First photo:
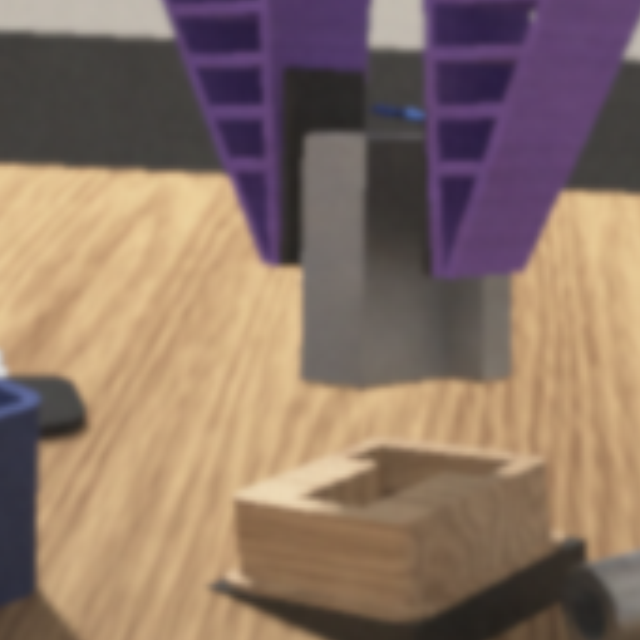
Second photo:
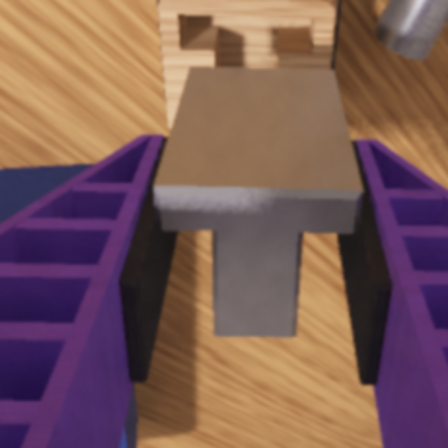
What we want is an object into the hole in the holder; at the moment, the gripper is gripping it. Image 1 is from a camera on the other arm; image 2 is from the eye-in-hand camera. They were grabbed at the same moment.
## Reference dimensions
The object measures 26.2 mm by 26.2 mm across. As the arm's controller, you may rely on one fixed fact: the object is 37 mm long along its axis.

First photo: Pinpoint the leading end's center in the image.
[389, 380]

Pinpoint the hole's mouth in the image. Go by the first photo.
[389, 476]

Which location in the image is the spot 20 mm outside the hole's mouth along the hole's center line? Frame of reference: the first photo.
[378, 346]

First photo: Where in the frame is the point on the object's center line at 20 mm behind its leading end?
[391, 246]

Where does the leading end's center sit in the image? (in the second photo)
[260, 127]

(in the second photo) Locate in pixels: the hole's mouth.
[246, 73]

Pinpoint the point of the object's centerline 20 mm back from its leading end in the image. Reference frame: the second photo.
[258, 192]

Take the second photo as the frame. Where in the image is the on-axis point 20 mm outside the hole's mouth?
[241, 134]

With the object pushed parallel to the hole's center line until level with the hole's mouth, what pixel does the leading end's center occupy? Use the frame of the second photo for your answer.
[262, 81]

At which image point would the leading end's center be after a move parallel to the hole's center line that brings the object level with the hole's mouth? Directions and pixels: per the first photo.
[398, 483]

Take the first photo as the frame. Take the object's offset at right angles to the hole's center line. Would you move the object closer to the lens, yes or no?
No

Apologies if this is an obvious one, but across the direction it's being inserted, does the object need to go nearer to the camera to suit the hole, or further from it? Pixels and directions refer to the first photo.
further

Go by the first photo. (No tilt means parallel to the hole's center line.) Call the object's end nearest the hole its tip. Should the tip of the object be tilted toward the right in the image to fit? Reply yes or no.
yes

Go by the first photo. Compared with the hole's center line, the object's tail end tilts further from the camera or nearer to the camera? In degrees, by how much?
6° further

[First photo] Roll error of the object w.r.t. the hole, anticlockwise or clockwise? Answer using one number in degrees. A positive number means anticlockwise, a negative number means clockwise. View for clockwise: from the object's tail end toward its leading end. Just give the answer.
0
